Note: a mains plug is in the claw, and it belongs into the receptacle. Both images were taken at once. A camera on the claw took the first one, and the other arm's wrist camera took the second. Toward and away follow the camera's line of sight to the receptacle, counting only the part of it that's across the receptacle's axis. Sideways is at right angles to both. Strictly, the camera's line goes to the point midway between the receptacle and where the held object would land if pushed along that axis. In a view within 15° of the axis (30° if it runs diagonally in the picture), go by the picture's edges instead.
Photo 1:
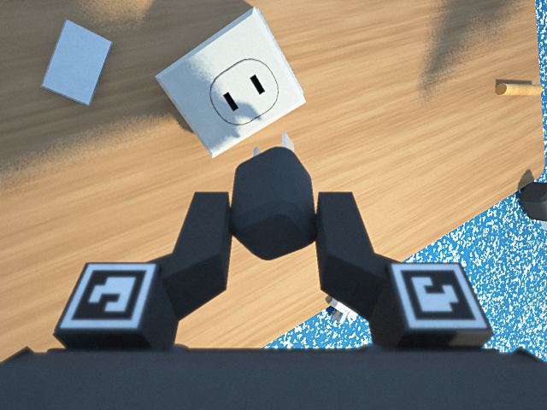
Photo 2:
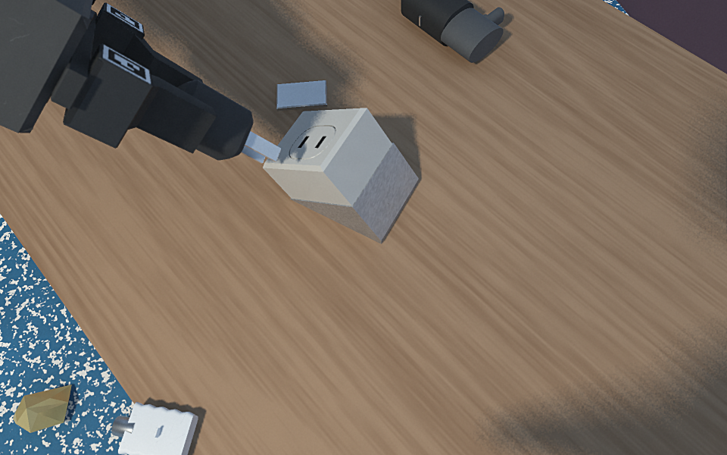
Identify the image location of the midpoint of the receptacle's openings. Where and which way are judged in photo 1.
(243, 93)

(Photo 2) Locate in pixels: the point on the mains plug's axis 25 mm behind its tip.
(222, 129)

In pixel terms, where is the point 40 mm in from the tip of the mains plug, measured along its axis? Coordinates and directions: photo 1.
(273, 221)

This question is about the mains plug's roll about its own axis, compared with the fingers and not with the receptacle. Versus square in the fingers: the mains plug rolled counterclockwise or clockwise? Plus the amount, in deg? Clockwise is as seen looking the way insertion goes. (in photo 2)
counterclockwise, 32 degrees

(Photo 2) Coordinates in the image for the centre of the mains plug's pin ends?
(271, 156)

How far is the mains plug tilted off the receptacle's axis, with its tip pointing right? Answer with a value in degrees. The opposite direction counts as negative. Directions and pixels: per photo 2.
18

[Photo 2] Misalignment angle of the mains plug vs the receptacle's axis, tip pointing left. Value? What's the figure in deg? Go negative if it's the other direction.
-18

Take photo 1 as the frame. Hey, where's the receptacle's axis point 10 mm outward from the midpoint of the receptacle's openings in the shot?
(241, 97)

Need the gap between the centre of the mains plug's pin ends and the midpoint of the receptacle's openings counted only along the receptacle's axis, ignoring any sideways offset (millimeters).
13.1 mm

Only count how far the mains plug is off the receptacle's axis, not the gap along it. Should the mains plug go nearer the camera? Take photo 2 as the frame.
No

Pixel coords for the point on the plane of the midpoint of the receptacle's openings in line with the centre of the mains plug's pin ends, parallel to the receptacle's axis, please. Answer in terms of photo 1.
(273, 136)

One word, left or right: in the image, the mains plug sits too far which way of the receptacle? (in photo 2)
left

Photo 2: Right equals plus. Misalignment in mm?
-18.3 mm

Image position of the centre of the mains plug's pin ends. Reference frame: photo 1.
(273, 145)

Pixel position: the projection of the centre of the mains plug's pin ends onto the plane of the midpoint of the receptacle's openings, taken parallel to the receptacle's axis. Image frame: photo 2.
(289, 175)

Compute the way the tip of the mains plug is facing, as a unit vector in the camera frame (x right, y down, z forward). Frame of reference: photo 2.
[0.73, 0.38, 0.57]

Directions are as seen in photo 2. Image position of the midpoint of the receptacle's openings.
(311, 142)

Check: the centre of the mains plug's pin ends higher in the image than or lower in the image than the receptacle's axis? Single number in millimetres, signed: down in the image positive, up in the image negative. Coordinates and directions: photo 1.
17.5

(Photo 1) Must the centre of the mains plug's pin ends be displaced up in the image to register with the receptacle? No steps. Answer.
yes
